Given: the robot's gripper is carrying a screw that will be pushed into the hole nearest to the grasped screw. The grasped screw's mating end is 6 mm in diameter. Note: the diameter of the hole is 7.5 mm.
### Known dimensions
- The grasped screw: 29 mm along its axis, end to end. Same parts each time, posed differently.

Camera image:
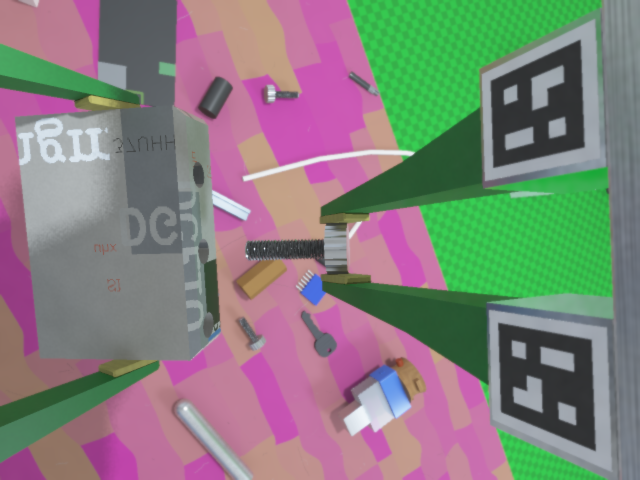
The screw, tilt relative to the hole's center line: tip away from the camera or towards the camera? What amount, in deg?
0 degrees

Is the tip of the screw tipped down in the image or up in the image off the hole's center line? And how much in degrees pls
0 degrees
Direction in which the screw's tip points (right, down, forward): [-0.99, 0.02, 0.13]

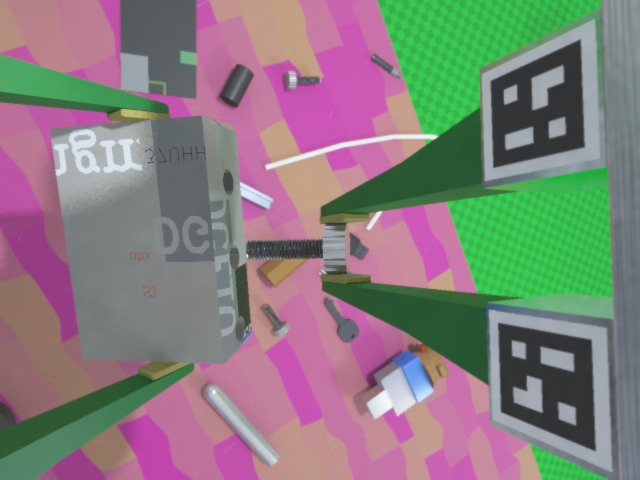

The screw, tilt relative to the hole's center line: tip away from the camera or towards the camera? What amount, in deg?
Towards, 1 degree

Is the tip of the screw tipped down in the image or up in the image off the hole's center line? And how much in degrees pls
0 degrees
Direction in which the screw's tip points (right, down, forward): [-0.99, 0.02, 0.17]
